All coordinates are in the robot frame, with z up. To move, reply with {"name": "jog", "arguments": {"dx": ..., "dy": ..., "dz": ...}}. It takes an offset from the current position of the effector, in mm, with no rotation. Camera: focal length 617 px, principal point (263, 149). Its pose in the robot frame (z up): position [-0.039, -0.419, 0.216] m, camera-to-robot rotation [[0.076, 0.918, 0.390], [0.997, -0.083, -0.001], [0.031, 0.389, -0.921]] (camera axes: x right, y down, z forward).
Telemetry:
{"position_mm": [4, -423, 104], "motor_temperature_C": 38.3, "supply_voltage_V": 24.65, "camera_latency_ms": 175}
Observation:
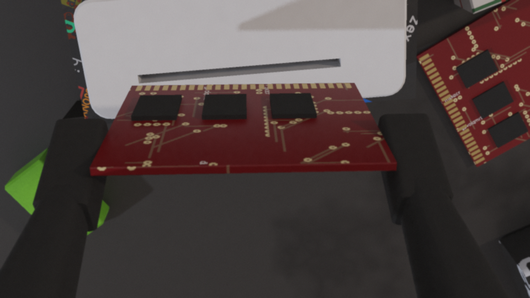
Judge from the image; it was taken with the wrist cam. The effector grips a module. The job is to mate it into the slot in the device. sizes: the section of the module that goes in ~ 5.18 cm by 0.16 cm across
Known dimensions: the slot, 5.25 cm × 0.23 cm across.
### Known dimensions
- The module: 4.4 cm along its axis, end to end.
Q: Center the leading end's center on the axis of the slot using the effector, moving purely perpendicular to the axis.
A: {"name": "jog", "arguments": {"dx": 1, "dy": -1, "dz": 0}}
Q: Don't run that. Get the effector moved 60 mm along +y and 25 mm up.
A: {"name": "jog", "arguments": {"dx": 0, "dy": 60, "dz": 25}}
